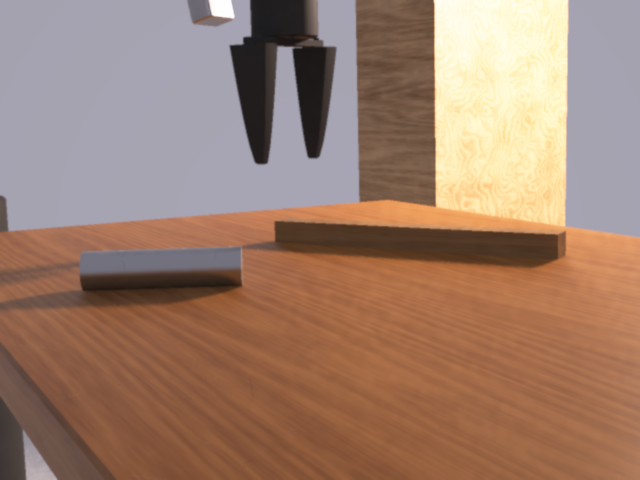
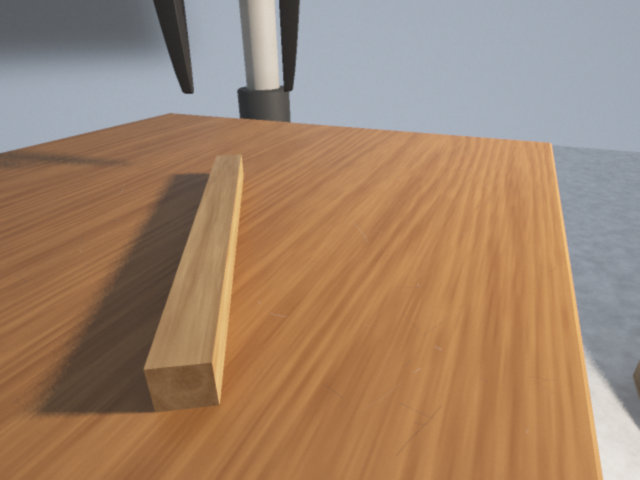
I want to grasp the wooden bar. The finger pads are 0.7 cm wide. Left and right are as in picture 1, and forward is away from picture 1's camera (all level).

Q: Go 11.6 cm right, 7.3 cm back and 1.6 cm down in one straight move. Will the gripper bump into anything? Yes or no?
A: No
